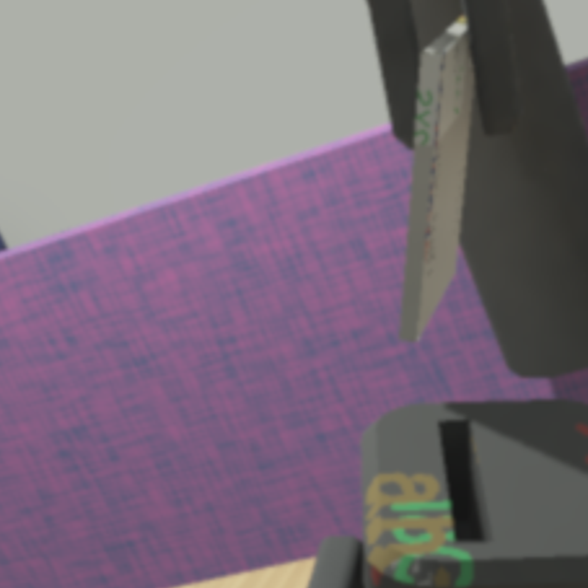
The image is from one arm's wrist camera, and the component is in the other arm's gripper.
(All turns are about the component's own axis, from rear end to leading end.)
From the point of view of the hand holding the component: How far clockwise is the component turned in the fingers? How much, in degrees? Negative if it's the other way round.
14

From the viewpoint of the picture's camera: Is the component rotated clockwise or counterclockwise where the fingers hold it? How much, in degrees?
Clockwise, 14°

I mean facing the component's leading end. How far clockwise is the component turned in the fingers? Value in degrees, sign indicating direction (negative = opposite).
-14

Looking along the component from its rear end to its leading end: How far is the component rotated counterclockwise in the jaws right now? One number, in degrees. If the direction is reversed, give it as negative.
-14
